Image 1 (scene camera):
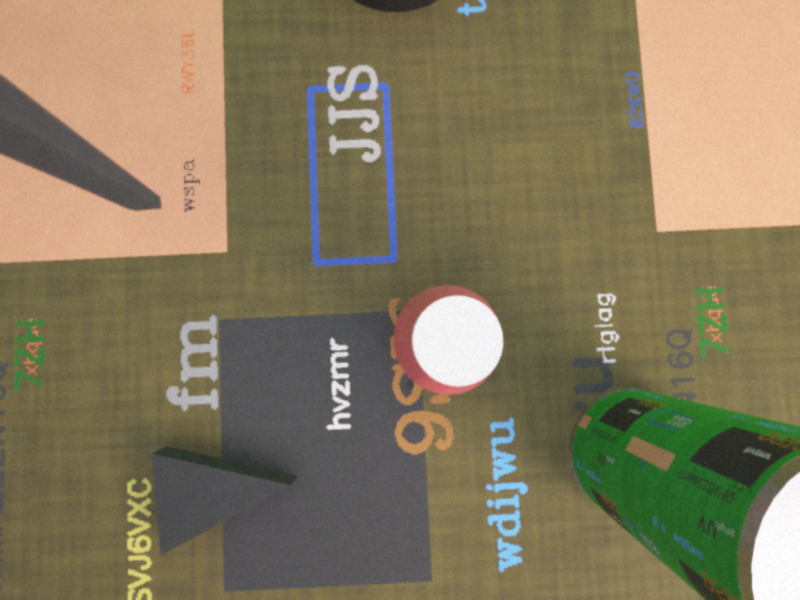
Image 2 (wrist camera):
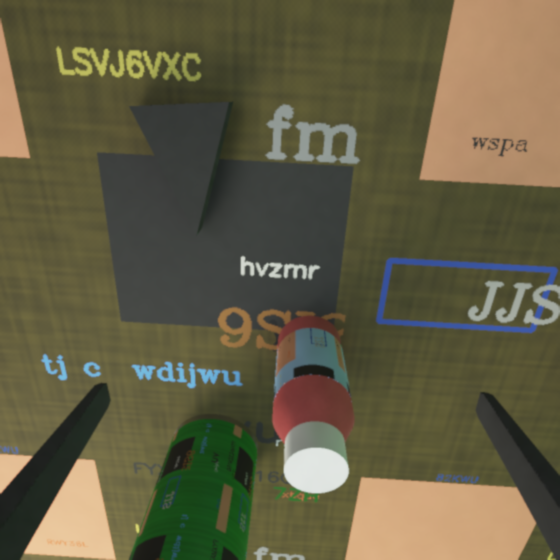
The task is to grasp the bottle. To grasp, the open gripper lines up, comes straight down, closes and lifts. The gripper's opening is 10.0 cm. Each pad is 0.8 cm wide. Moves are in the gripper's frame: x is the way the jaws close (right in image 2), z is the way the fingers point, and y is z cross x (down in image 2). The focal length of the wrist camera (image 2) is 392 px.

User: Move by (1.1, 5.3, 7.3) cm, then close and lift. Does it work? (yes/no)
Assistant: no
